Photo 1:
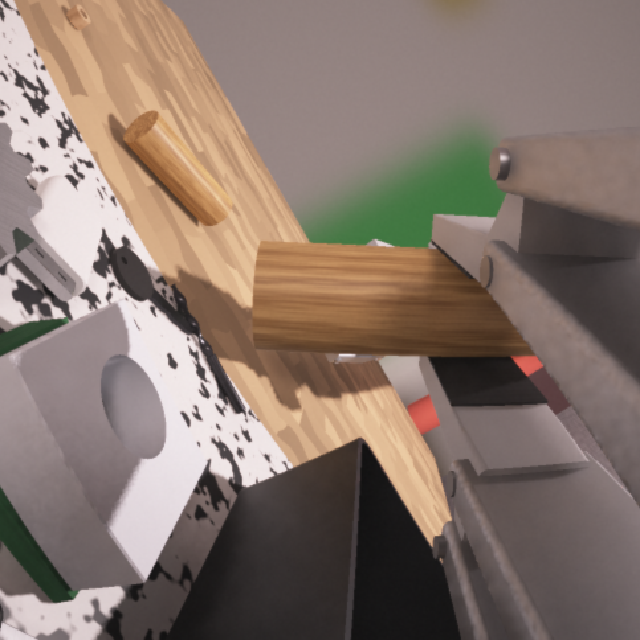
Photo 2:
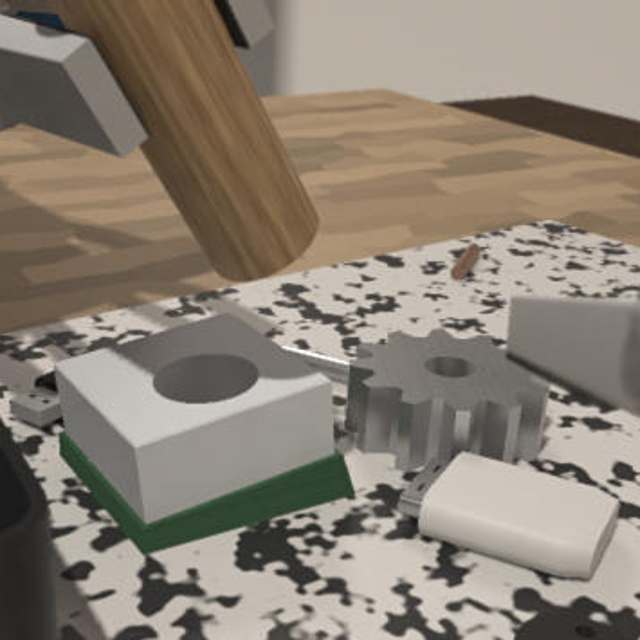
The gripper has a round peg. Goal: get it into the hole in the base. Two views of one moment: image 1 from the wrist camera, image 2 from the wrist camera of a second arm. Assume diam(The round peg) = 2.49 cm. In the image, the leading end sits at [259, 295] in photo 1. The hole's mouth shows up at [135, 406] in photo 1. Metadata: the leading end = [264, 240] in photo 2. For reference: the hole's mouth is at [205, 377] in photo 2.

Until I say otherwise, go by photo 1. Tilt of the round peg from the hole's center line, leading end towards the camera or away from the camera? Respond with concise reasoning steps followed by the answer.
If it were straight, the round peg would be seen about 76° from end-on
It's seen about 84° from end-on
Its tail end leans 84 - 76 = 8° away from the camera, so its leading end points towards the camera
Answer: towards
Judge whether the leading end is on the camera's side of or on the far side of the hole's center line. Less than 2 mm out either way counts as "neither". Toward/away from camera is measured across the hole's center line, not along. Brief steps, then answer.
Photo 1: leading end at [259, 295], hole at [135, 406]
Photo 2: leading end at [264, 240], hole at [205, 377]
Let g be the gap along the axis, d the offset away from photo 1's camera, and s the offset downward in photo 1
s ≈ -13.4 mm
In photo 1 it looks 34.5 mm out along the axis: 0.85 g + 0.52 d + 0.03 s = 34.5
In photo 2 it looks 27.9 mm out along the axis: 0.89 g - 0.45 d - 0.11 s = 27.9
Solving: g = 34.8 mm, d = 10.2 mm
Answer: far side
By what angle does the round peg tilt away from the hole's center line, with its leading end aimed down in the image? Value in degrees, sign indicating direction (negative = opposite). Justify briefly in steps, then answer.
Leading end at [259, 295]
50 mm back along its center line: [475, 303]
If it were straight, that would be at [464, 208]
The difference has a component of 92.3 px down in the image
At about 4.39 px/mm, that's 92.3 / 4.39 = 21.0 mm
Its tail end leans asin(21.0 / 50) = 25° that way, so its leading end points up in the image
Answer: -25
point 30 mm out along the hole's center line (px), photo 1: [251, 364]
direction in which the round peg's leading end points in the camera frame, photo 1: [-1.00, -0.05, 0.00]
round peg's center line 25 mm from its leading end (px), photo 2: [213, 147]
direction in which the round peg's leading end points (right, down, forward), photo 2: [0.41, 0.61, 0.68]
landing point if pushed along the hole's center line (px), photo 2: [274, 384]
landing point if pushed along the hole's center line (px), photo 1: [134, 346]
